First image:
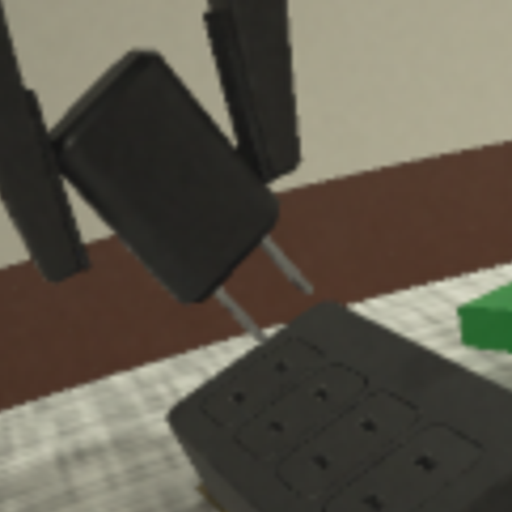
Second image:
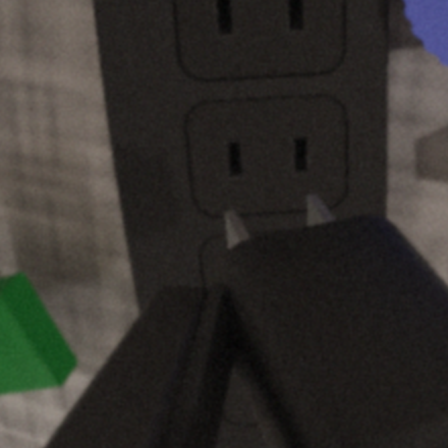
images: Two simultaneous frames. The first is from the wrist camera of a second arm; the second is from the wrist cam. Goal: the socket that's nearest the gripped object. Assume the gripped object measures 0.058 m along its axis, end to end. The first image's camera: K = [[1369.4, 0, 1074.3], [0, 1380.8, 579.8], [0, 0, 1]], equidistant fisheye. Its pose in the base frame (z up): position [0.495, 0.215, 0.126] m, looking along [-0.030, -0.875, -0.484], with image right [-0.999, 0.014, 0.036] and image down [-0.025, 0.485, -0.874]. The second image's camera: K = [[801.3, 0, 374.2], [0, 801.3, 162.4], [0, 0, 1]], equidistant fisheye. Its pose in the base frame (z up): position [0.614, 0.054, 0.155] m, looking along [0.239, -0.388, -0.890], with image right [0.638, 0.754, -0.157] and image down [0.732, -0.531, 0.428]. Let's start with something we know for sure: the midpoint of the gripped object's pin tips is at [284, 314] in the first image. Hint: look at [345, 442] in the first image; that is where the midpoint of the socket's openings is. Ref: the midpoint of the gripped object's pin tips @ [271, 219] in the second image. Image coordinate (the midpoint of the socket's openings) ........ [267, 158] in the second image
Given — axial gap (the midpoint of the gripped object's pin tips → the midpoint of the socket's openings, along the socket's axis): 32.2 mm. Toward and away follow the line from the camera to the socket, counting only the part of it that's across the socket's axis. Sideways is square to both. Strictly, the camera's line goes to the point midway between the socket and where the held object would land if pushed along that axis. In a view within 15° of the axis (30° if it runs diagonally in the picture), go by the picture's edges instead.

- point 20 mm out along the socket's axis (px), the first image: [303, 361]
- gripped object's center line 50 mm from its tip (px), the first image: [119, 126]
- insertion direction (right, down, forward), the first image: [0.16, 0.73, 0.67]
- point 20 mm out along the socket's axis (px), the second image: [271, 208]
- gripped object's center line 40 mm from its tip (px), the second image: [374, 386]
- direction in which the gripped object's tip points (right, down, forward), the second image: [-0.39, -0.41, 0.83]
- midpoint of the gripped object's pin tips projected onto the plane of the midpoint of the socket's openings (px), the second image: [266, 134]
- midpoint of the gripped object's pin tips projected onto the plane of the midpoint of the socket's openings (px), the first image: [354, 448]
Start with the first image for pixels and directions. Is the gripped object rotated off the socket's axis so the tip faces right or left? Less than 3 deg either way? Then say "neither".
right
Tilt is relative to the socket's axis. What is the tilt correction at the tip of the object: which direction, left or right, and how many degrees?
Left, 14°
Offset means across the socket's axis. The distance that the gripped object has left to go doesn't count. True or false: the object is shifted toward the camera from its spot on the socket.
True
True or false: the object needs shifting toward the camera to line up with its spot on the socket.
False
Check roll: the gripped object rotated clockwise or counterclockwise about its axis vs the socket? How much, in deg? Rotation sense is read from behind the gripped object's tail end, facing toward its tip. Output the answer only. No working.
0 deg
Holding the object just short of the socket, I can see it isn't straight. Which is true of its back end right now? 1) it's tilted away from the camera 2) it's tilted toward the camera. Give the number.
2
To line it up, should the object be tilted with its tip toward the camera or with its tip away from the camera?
Tilt it 3° with its tip toward the camera.
